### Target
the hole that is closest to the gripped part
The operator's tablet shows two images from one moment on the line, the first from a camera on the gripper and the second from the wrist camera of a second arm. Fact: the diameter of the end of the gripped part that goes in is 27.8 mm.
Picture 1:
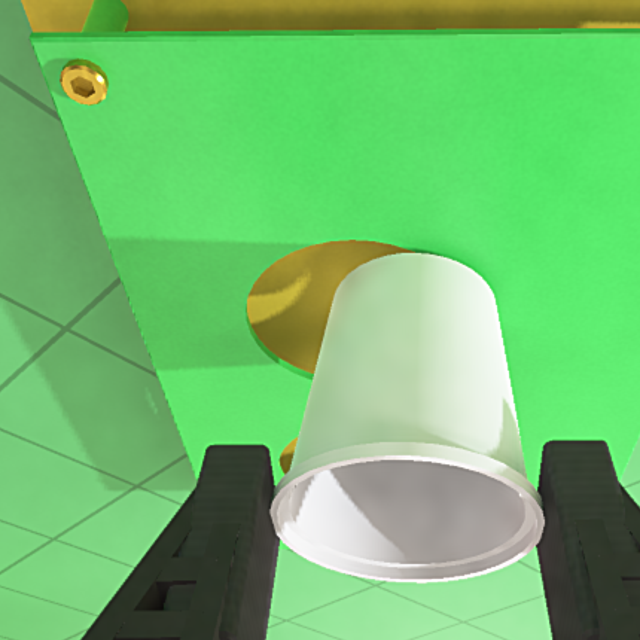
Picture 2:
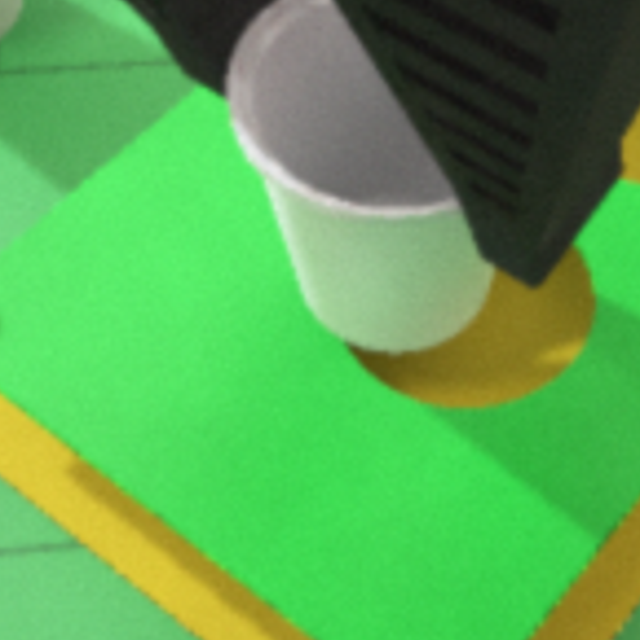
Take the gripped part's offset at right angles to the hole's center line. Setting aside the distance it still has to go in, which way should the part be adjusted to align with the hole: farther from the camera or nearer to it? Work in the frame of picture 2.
Nearer

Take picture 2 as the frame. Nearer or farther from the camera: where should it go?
nearer

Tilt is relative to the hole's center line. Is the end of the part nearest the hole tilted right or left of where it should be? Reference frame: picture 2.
left

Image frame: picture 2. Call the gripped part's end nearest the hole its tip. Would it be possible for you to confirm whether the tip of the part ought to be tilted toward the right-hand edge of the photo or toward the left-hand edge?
It ought to be tilted toward the right-hand edge.

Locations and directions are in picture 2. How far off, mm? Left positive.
10.0 mm

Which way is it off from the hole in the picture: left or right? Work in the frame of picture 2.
Left
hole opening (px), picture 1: (356, 321)
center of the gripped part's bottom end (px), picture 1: (414, 312)
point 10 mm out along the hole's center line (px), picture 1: (355, 366)
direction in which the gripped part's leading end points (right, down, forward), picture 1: [0.05, -0.81, 0.58]
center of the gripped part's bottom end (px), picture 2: (395, 270)
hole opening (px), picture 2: (464, 292)
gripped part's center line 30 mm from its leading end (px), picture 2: (393, 140)
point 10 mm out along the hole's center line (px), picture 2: (464, 253)
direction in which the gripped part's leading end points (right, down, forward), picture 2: [-0.06, 0.47, 0.88]
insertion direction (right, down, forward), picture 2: [-0.02, 0.49, 0.87]
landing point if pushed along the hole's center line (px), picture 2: (396, 274)
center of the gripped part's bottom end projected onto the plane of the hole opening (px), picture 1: (413, 306)

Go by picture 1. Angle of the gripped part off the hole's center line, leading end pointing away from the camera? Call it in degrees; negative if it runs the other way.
0
